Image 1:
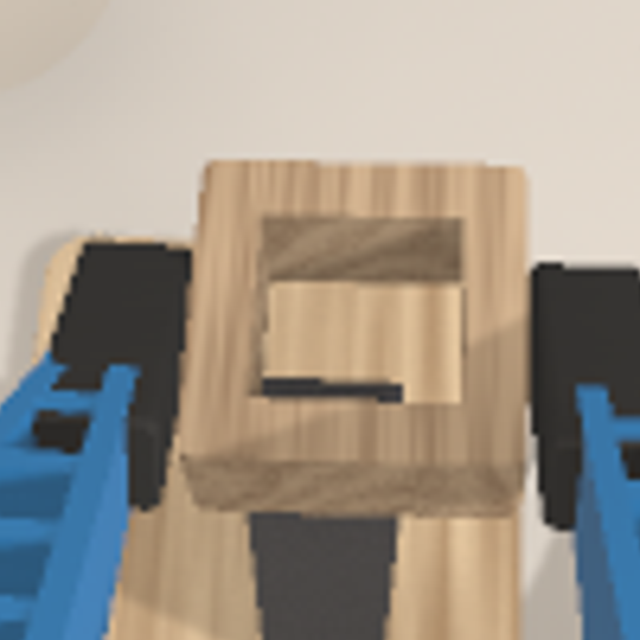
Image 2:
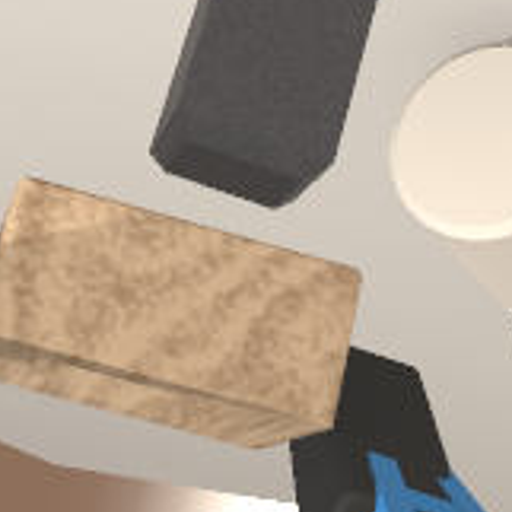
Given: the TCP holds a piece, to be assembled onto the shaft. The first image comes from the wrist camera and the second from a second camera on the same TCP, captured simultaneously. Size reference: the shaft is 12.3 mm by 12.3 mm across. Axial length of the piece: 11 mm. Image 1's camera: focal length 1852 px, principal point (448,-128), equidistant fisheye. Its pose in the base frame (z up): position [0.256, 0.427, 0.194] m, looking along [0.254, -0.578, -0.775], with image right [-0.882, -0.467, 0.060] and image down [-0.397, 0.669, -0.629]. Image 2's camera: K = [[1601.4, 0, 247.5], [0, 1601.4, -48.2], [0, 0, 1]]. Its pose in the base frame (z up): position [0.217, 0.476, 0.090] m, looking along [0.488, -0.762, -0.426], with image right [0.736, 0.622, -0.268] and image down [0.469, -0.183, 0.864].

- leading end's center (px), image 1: (362,369)
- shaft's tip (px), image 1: (326,440)
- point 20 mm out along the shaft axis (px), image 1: (327,339)
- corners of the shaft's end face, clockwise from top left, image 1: (274,386), (384,392), (381,495), (267,489)
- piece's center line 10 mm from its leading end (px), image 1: (358,311)
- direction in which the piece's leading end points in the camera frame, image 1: [-0.01, 0.66, 0.76]
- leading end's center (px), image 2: (166,254)
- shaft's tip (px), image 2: (231,176)
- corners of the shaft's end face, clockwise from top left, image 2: (186,141), (302,181), (273,209), (165,172)
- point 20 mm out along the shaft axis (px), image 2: (155,437)
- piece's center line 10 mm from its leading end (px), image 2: (133,384)
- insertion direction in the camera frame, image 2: [0.27, -0.86, 0.43]
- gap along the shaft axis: 0.0063 m
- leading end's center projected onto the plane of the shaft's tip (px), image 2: (190,177)
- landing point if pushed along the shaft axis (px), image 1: (361,399)
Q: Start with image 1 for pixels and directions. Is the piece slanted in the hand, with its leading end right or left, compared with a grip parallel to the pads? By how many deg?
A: right, 3 degrees
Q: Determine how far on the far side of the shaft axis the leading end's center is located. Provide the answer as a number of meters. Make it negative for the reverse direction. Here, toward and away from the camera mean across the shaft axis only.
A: 0.0037
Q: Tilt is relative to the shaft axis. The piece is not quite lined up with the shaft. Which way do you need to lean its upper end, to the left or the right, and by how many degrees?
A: To the right, 3°
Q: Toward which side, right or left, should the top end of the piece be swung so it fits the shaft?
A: right
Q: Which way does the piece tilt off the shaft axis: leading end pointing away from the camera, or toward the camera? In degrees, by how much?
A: toward, 2 degrees
